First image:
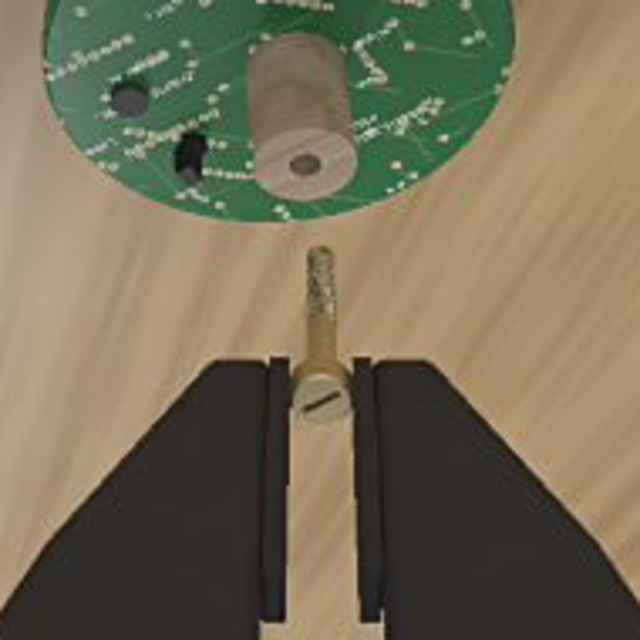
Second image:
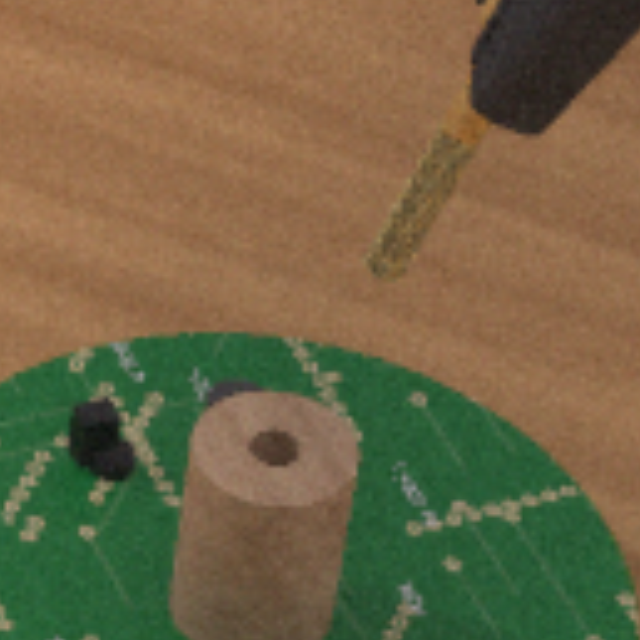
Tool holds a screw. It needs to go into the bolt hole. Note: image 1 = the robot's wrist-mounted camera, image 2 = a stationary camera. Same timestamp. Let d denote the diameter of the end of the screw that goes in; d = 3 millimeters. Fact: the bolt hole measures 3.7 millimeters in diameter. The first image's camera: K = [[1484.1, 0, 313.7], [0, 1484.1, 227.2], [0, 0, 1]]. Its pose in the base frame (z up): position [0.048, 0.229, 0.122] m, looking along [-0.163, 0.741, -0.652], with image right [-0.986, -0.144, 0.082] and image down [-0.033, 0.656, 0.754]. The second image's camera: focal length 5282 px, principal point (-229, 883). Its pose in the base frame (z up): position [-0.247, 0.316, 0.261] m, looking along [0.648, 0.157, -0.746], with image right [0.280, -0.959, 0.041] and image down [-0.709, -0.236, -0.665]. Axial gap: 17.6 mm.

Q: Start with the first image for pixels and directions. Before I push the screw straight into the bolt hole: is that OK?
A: Not yet. Swing the screw's rear end 3 degrees to the right and 18 degrees further from the camera, pivoting on its tip. Move the screw 0.5 mm to the left and 5.2 mm further from the camera. Then slide it straight in.
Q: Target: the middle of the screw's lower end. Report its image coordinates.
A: (320, 255)
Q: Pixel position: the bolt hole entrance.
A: (305, 165)
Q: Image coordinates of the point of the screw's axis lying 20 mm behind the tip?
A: (321, 375)
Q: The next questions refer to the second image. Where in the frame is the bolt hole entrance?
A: (275, 448)
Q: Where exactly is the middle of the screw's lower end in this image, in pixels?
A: (381, 268)
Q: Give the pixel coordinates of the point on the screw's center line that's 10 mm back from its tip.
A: (445, 158)
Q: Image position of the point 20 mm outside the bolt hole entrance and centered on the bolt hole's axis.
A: (308, 230)
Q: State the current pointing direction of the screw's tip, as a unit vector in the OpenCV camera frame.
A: [-0.35, 0.65, 0.68]
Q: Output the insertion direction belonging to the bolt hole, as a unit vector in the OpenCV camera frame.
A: [-0.04, 0.67, 0.75]
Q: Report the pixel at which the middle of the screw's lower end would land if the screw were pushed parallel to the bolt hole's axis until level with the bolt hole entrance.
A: (349, 459)
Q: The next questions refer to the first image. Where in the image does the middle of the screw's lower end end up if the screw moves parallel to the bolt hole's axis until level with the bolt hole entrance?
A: (306, 132)
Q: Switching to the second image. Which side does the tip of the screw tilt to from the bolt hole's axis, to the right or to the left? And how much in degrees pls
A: left, 17 degrees
